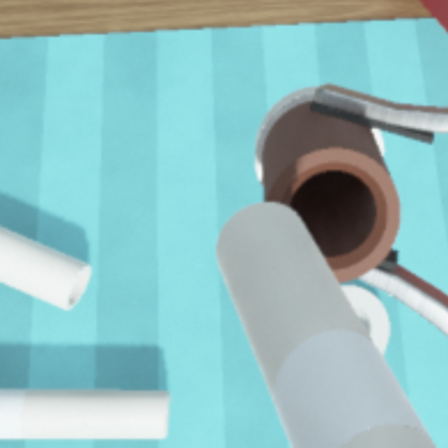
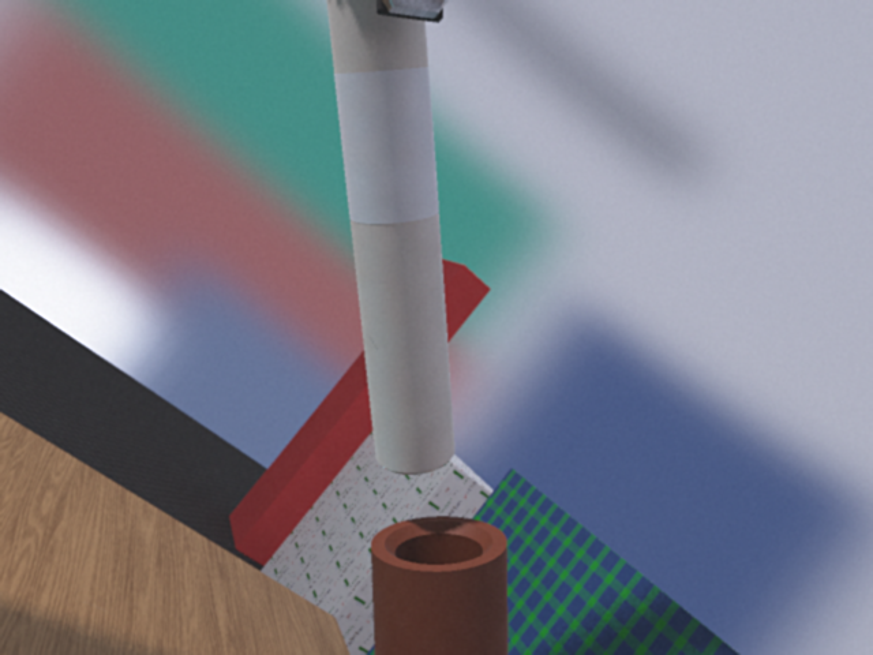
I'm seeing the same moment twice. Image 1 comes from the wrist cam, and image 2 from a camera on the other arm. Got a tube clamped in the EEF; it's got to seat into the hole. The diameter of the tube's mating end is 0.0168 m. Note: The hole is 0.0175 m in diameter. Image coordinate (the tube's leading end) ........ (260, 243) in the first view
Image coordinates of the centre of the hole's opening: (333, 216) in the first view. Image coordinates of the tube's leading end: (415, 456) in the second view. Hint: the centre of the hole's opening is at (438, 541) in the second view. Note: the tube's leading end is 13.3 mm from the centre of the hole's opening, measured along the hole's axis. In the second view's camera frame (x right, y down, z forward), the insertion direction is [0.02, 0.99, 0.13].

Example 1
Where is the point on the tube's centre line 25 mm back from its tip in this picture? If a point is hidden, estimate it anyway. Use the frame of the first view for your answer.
(290, 303)

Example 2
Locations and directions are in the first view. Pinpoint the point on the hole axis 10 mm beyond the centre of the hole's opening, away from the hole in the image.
(336, 231)

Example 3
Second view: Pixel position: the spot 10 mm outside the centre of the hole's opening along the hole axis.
(437, 492)

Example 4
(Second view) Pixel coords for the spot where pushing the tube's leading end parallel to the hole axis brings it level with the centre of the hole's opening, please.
(417, 516)

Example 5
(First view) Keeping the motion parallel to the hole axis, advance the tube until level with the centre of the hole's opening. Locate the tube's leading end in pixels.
(260, 222)

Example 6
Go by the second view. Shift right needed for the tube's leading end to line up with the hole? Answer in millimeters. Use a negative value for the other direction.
4.3

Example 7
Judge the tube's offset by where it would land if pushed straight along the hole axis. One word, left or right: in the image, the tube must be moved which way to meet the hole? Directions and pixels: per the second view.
right

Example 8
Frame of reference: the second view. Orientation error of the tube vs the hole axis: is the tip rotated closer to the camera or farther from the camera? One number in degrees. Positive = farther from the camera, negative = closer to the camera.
12.1

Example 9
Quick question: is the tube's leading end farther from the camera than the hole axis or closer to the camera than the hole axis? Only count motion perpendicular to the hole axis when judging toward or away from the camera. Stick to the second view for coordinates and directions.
farther

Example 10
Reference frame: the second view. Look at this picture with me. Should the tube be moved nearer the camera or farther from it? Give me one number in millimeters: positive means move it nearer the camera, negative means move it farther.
+13.4 mm
